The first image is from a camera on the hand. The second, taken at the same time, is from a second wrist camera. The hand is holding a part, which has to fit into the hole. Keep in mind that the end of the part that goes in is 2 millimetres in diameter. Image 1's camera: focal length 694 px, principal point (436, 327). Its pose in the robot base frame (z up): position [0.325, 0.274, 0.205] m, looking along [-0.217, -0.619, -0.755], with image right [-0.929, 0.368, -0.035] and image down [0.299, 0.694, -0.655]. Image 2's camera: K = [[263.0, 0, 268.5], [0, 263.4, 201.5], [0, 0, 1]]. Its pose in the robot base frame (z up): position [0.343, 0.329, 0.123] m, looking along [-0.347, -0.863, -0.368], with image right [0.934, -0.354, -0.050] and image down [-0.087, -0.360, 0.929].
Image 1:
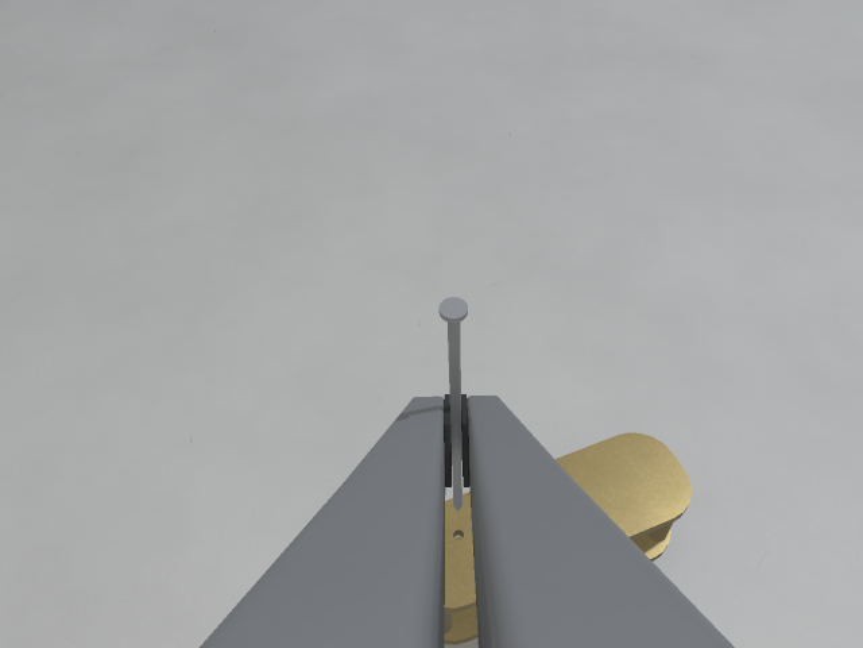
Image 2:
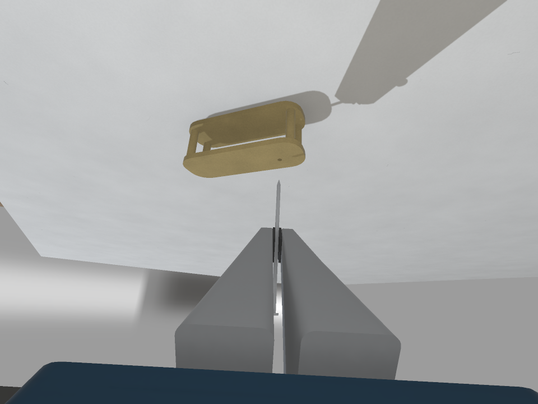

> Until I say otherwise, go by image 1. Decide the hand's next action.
It's lined up and straight, so guide it straight in.
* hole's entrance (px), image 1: (458, 535)
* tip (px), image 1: (458, 511)
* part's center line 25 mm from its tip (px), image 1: (456, 453)
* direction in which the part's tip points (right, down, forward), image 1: [0.03, 0.65, 0.76]
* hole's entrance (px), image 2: (279, 159)
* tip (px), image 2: (278, 180)
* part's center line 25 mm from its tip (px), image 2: (277, 224)
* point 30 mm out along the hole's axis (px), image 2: (277, 209)
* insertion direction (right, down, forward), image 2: [0.05, -0.93, 0.37]
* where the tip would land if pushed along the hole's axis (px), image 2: (279, 159)
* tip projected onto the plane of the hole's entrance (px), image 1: (458, 535)
